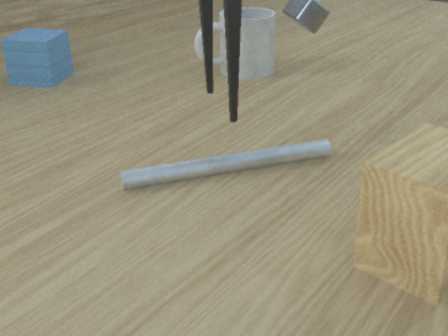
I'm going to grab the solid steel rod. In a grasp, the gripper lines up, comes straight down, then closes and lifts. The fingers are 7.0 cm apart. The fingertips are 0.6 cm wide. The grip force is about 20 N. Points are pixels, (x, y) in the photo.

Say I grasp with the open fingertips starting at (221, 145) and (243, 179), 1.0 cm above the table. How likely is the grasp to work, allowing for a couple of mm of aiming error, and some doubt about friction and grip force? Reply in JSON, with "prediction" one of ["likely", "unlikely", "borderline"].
{"prediction": "borderline"}
